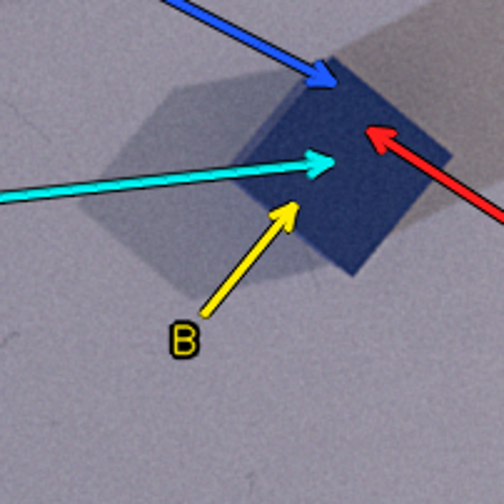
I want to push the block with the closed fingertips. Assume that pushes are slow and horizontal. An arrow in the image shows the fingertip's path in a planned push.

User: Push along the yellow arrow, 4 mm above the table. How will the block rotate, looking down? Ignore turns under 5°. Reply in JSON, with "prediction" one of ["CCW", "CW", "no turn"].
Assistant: {"prediction": "no turn"}

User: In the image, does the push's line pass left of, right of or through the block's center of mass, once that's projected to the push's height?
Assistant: Through it

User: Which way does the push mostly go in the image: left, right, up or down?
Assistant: up

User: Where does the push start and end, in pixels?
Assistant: From (204, 313) to (293, 206)
